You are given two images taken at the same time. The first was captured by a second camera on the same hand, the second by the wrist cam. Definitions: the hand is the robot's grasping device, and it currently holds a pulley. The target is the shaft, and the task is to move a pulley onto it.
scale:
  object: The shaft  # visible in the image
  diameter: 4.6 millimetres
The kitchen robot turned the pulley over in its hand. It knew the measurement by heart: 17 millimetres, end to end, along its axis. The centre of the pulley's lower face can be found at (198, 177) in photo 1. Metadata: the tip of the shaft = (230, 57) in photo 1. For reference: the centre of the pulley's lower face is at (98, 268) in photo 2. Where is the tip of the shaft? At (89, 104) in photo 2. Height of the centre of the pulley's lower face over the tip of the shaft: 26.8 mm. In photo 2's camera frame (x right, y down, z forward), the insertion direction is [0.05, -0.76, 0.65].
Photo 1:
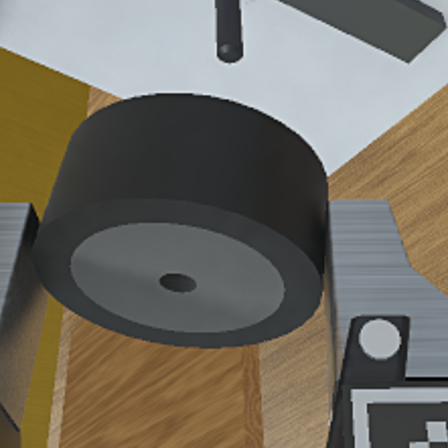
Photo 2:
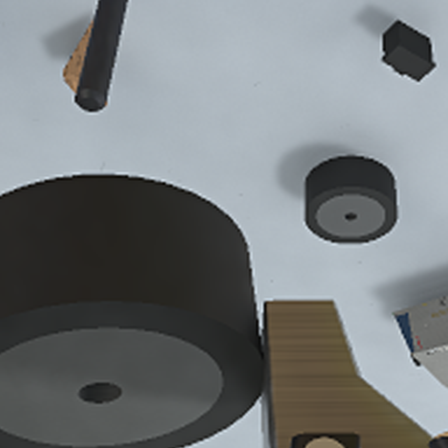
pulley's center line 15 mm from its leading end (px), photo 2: (100, 375)
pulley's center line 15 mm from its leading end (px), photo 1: (181, 267)
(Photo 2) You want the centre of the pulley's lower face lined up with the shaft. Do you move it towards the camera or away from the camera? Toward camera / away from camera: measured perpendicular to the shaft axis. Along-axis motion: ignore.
towards
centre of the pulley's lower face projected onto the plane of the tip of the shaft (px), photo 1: (197, 50)
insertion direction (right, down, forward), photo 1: [-0.10, -0.73, 0.68]
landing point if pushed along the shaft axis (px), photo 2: (127, 116)
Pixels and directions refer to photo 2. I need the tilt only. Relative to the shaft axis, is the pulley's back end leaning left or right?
right
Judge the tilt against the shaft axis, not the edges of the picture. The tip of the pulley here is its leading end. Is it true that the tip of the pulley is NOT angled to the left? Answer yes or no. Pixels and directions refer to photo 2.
no
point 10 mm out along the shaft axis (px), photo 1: (232, 100)
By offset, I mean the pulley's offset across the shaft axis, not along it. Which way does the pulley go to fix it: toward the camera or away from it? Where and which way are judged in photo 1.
Away from the camera, 1.8 mm.
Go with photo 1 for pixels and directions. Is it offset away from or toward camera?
Toward
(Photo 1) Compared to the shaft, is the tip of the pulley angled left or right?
Right.
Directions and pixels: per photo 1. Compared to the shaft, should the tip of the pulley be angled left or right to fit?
Left.
